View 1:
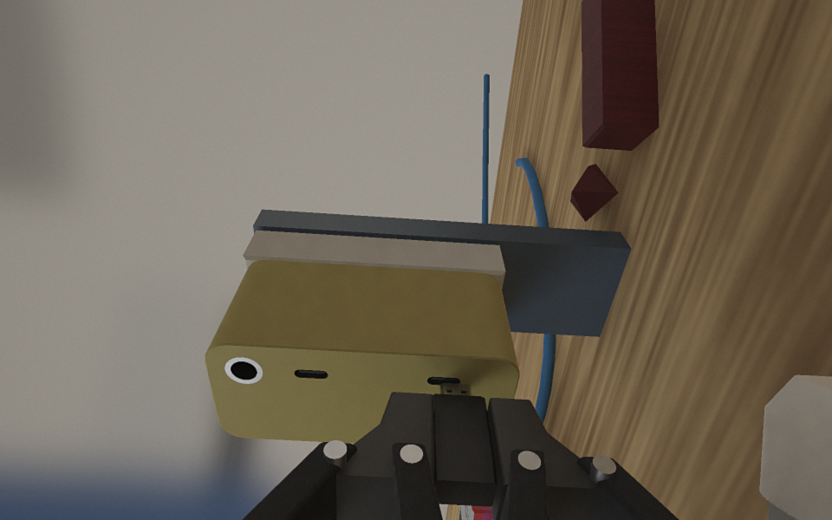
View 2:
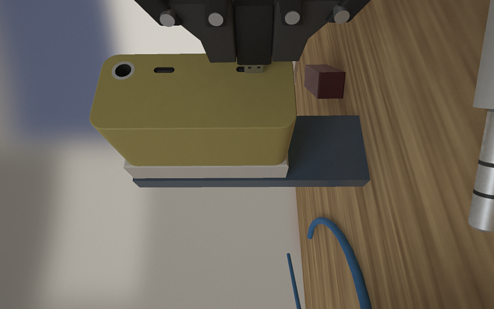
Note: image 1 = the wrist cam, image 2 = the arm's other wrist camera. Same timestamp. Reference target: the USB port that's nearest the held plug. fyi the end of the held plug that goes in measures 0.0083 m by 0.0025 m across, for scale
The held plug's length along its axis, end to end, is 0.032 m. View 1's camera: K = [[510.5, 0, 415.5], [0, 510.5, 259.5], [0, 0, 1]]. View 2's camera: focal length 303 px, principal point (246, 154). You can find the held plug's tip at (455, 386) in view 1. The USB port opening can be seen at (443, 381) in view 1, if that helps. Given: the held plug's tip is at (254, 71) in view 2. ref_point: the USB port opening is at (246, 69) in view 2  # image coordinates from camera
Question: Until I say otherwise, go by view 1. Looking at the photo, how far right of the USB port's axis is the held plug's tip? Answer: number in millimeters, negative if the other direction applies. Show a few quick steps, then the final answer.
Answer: Tip at (455, 386), USB port at (443, 381)
Gap along the axis ≈ 0.3 mm
Pushed straight in, it lands at (455, 385)
Its miss has a component of 11.2 px right
Scale that way ≈ 3.81 px/mm
Offset = 11.2 / 3.81 = 2.9 mm
=> 2.9
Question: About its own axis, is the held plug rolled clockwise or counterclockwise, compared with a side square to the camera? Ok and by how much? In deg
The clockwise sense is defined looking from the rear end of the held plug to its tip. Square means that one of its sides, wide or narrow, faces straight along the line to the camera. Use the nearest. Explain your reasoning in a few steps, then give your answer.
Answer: Across its tip, its midline runs from (439, 385) to (470, 387)
Square to the camera, that would run from (439, 387) to (470, 385)
So it's rolled about 10° clockwise
=> Clockwise, 10°
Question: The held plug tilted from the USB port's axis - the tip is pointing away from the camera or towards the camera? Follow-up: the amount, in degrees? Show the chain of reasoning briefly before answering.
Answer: If it were straight, the held plug would be seen about 48° from end-on
It's seen about 43° from end-on
Its rear end leans 48 - 43 = 5° towards the camera, so its tip points away from the camera
=> Away, 5°
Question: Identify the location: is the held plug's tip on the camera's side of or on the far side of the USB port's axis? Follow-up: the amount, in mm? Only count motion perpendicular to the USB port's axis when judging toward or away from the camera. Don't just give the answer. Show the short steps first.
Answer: View 1: tip at (455, 386), USB port at (443, 381)
View 2: tip at (254, 71), USB port at (246, 69)
Let g be the gap along the axis, d the offset away from view 1's camera, and s the offset to the right in view 1
s ≈ 2.9 mm
In view 1 it looks 1.4 mm out along the axis: 0.73 g + 0.68 d - 0.01 s = 1.4
In view 2 it looks -1.0 mm out along the axis: 0.64 g - 0.76 d + 0.09 s = -1.0
Solving: g = 0.2 mm, d = 1.9 mm
=> Far side, 1.9 mm
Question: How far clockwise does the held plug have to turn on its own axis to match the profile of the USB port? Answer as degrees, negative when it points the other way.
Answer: 0
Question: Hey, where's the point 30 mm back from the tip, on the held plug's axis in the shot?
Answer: (463, 484)
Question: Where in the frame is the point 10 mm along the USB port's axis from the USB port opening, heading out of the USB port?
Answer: (445, 412)
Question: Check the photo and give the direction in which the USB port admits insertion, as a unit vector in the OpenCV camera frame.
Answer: [0.01, -0.56, 0.83]
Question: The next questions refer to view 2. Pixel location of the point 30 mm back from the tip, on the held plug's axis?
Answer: (253, 4)
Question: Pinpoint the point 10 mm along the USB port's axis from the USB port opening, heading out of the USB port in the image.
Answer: (246, 51)
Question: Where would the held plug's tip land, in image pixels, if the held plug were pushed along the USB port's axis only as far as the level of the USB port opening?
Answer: (254, 71)
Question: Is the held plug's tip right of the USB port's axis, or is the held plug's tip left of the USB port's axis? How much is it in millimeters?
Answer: Right, 3.2 mm
